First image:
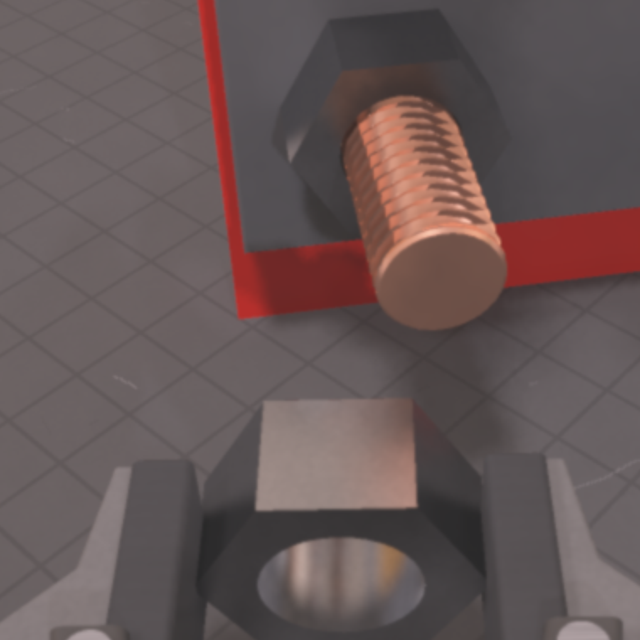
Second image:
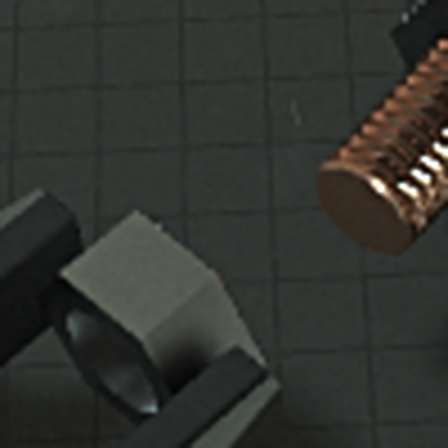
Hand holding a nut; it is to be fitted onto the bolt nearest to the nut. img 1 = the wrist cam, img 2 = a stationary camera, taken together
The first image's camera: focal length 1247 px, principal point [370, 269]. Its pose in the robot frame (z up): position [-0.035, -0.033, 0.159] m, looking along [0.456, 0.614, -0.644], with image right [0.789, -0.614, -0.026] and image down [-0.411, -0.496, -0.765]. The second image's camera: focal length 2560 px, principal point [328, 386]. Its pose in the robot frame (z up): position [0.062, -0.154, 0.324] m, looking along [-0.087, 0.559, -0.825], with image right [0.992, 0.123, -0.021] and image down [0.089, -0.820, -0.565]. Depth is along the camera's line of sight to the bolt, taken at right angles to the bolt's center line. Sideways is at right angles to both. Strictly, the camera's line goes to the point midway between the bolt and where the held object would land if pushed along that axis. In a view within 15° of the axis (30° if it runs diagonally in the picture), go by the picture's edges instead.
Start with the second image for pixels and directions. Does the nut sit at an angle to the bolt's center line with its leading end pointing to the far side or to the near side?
near side

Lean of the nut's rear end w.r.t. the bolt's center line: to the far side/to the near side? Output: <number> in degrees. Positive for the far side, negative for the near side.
6.0

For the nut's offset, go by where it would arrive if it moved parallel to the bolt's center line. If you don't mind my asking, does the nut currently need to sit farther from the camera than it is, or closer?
closer

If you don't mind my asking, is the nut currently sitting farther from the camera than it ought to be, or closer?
farther
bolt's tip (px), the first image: [442, 282]
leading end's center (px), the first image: [342, 477]
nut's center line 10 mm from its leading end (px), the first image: [341, 556]
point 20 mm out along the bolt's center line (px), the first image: [480, 408]
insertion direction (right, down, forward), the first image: [-0.15, -0.63, 0.76]
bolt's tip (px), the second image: [361, 211]
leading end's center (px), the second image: [188, 298]
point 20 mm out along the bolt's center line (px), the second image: [267, 314]
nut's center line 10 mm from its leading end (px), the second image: [132, 345]
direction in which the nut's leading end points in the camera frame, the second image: [0.70, -0.62, 0.35]
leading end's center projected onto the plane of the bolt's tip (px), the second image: [273, 206]
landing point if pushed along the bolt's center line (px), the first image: [321, 357]

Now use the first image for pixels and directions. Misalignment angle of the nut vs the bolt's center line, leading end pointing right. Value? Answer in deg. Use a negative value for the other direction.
8.7

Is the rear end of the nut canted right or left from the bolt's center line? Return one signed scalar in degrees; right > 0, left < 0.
-8.7
